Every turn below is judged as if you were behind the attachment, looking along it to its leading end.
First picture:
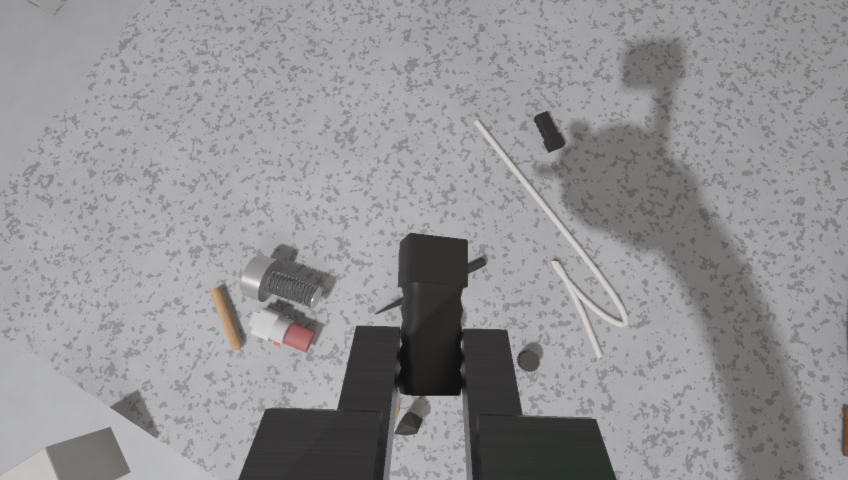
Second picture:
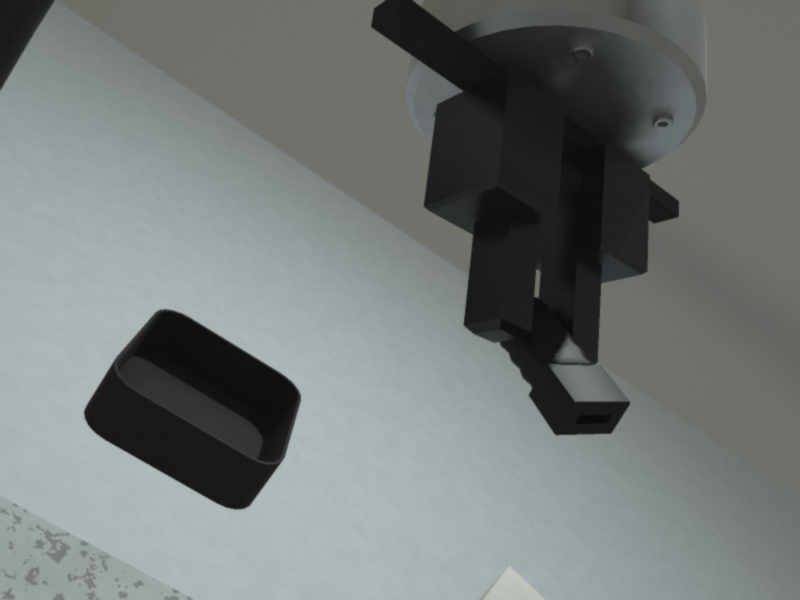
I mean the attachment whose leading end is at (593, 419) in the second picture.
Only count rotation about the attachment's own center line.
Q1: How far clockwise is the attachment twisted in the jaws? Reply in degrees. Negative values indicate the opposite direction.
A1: 19

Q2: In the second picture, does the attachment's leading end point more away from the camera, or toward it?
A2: toward
